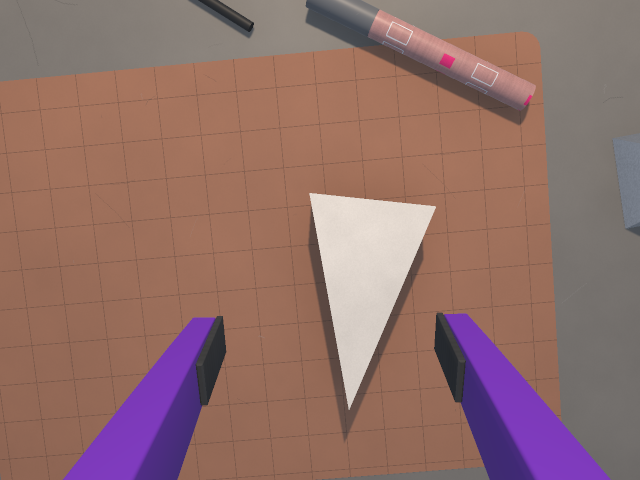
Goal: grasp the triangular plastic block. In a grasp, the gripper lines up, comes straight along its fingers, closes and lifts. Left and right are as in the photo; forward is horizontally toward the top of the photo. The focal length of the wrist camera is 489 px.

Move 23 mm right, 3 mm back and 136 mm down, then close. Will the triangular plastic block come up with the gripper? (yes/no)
yes
